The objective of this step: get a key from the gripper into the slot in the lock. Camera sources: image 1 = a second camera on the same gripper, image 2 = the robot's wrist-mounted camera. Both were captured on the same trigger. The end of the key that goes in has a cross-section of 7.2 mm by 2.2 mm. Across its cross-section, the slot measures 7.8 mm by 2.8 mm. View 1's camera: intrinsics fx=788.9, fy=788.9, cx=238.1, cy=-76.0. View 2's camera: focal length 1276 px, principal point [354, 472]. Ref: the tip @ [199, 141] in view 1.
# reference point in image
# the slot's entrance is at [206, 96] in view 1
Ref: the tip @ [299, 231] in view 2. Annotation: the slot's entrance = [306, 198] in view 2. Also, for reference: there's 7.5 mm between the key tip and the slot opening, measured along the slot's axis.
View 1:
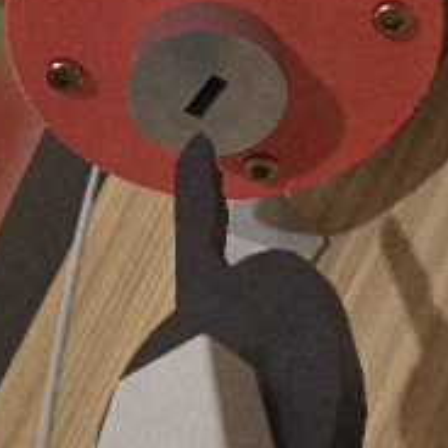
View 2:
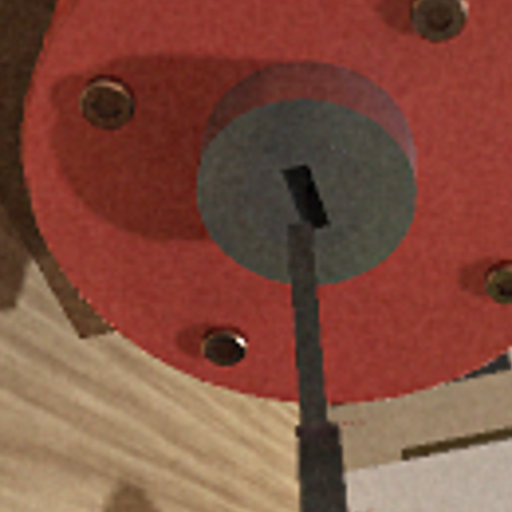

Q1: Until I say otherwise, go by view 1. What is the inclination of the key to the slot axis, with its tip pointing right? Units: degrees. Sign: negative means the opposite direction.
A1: -4
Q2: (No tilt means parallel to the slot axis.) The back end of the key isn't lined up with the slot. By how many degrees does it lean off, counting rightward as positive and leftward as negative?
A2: +4°
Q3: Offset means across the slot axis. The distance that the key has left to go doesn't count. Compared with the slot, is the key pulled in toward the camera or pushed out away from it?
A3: Pushed out
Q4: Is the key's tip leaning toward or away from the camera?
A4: It's leaning away from the camera.
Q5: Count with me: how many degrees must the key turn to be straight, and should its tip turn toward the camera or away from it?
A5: 10 degrees, toward the camera.
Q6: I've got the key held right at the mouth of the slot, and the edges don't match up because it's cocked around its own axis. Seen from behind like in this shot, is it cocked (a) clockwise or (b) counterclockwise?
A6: a
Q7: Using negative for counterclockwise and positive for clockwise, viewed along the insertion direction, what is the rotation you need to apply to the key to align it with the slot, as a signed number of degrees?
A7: -17°
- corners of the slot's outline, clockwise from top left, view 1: [212, 73], [229, 82], [200, 119], [183, 110]
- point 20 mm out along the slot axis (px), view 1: [202, 208]
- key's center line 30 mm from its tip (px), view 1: [211, 316]
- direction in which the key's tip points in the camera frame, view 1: [-0.08, -0.30, 0.95]
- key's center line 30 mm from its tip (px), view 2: [318, 489]
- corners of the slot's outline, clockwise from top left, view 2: [281, 170], [307, 163], [330, 225], [305, 231]
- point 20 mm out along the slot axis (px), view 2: [299, 325]
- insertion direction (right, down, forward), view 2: [0.01, -0.73, 0.69]
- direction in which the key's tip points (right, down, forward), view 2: [-0.08, -0.83, 0.55]
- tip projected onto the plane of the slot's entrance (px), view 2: [302, 187]
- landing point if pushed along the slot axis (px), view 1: [201, 103]
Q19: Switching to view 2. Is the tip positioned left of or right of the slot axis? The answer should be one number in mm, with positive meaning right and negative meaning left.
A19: -0.5
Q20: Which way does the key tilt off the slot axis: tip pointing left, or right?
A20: left
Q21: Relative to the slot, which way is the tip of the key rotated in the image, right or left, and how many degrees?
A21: Left, 6 degrees
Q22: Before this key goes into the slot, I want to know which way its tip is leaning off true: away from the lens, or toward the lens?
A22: Toward the lens
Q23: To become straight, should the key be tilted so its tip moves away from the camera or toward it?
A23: It should be tilted so its tip moves away from the camera.
